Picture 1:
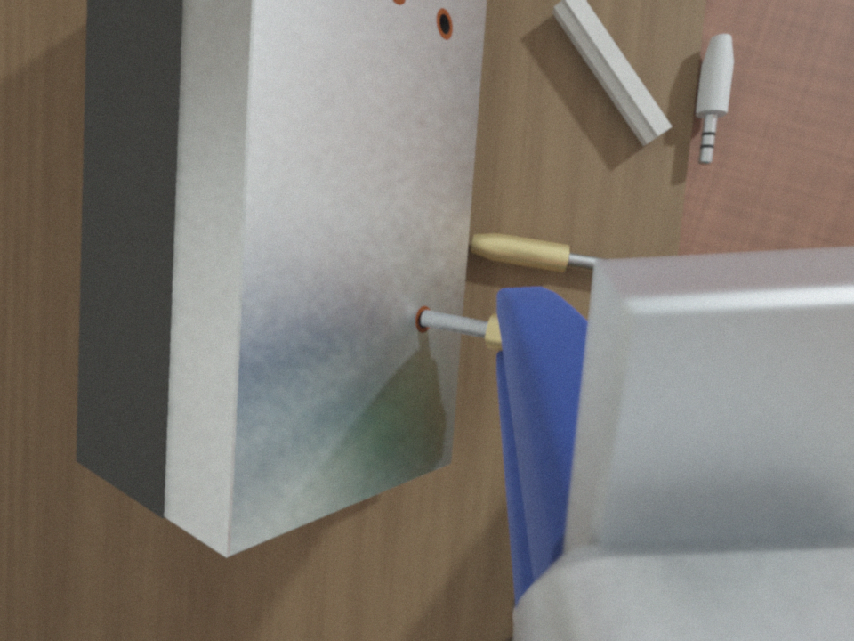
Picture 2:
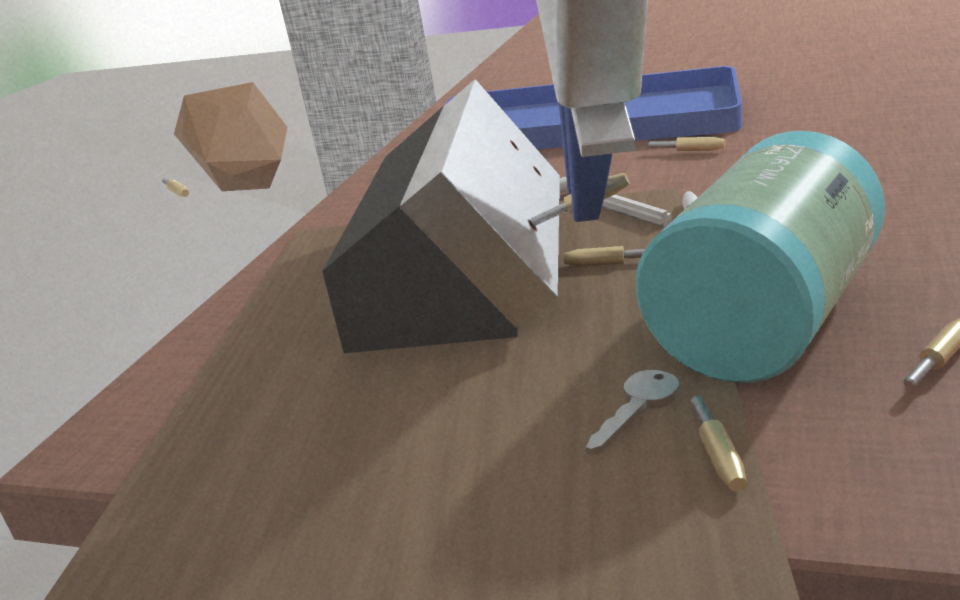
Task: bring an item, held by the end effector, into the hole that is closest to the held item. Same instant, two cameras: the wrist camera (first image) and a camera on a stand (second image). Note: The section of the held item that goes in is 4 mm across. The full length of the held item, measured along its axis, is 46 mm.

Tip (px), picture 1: x=422, y=317
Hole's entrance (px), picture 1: x=423, y=319
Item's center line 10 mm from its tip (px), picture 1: x=459, y=324
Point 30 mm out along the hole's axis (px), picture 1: x=534, y=333
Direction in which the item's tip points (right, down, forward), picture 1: [-0.89, -0.17, 0.42]
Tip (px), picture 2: x=531, y=222
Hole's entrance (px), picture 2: x=532, y=225
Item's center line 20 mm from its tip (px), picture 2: x=572, y=203
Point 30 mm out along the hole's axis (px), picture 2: x=586, y=183
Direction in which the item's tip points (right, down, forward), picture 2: [-0.85, 0.37, 0.37]
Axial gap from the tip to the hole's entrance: 0 mm
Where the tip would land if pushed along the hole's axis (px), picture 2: x=530, y=223
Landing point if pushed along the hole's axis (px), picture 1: x=421, y=317
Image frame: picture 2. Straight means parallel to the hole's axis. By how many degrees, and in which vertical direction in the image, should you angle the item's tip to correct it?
12° down
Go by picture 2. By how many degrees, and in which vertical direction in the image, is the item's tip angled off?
12° up
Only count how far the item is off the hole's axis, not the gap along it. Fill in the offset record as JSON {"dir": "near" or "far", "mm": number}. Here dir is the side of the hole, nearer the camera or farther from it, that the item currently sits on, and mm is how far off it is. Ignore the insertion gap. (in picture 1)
{"dir": "near", "mm": 1}
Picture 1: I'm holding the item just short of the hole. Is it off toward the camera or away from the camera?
It's off toward the camera.
